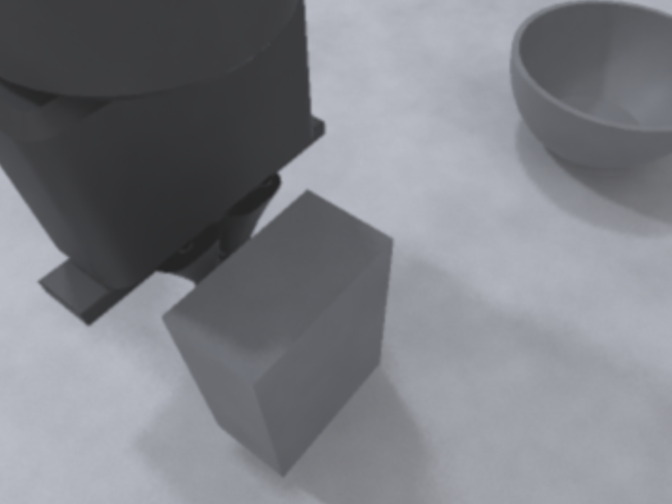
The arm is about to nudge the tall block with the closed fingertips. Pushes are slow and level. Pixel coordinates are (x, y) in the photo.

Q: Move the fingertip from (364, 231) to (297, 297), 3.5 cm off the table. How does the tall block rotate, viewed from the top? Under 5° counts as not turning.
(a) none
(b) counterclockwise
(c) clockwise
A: b
